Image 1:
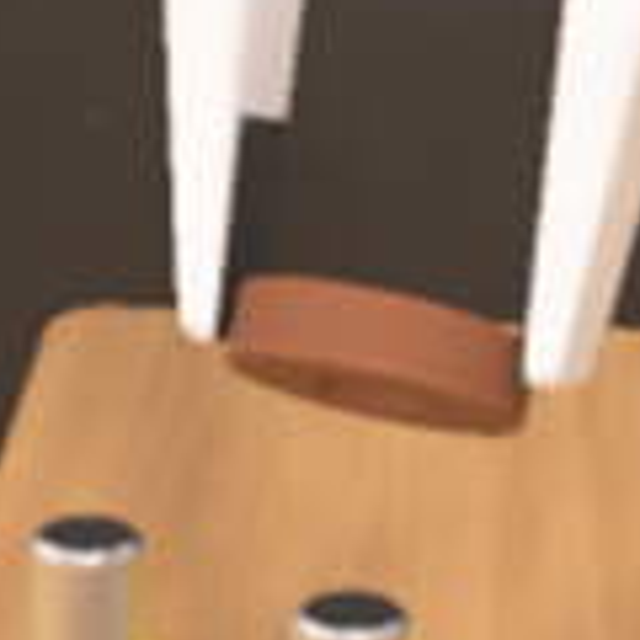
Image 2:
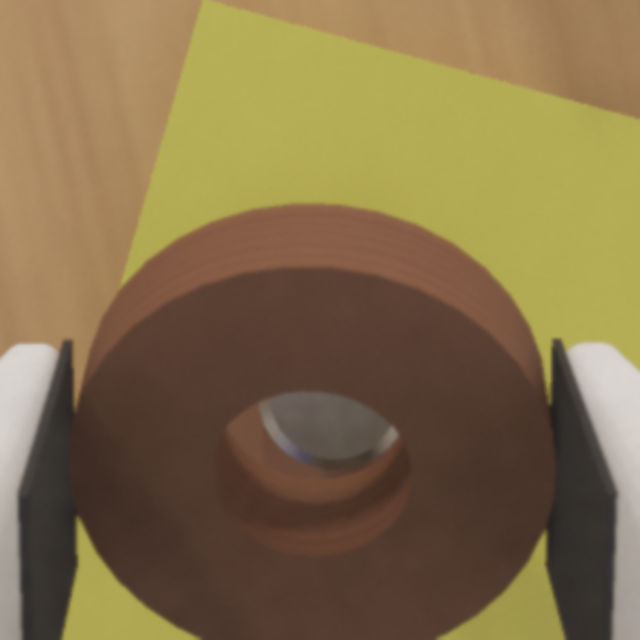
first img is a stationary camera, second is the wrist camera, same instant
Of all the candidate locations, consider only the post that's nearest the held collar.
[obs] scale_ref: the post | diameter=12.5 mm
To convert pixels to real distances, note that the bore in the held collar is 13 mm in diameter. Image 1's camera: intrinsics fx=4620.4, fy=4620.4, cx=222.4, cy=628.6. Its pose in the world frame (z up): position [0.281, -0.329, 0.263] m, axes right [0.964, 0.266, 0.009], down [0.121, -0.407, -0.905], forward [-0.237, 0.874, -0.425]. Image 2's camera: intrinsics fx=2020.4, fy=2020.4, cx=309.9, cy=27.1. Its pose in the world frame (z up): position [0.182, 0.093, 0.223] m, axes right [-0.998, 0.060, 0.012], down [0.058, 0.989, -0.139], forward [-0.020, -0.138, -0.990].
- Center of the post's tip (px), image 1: (351, 610)
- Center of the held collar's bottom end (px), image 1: (373, 396)
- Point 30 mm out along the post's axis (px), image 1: (357, 344)
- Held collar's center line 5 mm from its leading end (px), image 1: (384, 349)
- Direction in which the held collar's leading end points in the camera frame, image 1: [-0.23, 0.97, -0.10]
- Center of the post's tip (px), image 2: (334, 391)
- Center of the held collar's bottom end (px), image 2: (315, 401)
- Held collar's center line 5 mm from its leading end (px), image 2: (312, 446)
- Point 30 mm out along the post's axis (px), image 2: (345, 409)
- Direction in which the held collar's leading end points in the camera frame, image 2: [0.04, -0.42, 0.91]
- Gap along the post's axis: 24.7 mm
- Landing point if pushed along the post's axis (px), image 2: (310, 387)
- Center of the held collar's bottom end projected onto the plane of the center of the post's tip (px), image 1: (367, 614)

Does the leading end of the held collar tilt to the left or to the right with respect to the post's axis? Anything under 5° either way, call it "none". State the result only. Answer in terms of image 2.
none

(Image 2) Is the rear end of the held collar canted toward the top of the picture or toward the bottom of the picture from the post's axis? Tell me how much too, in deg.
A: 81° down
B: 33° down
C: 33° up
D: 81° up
B

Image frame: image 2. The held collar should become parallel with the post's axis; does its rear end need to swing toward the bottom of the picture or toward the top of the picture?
Up

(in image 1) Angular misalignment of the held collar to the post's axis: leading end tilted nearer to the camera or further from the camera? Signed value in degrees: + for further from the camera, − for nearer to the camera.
-31

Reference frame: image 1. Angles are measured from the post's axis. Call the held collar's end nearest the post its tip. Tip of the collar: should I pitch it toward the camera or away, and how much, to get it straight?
Away, 31°
